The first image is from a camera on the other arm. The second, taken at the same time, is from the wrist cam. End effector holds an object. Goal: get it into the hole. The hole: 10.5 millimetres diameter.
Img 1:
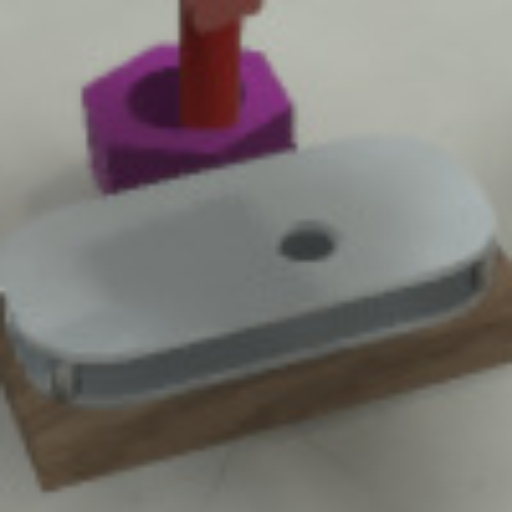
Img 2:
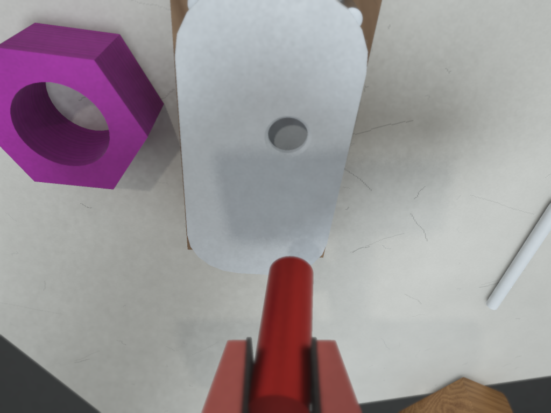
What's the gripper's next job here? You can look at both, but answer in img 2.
Tilt the object's back end 5° right and 8° away from the camera, pivoting on its tip. Shift the object 16.8 mm towards the camera. Then push it straight in.
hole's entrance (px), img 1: x=307, y=240
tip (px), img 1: x=209, y=118
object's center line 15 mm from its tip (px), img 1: x=210, y=34
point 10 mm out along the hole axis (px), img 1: x=305, y=194
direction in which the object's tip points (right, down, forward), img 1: [-0.04, 0.81, 0.58]
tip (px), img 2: x=291, y=273
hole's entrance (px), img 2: x=287, y=137
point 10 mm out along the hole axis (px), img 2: x=288, y=158
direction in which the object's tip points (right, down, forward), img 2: [0.08, -0.52, 0.85]
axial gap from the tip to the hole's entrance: 31.4 mm
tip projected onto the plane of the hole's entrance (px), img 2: x=288, y=189
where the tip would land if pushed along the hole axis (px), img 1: x=221, y=269
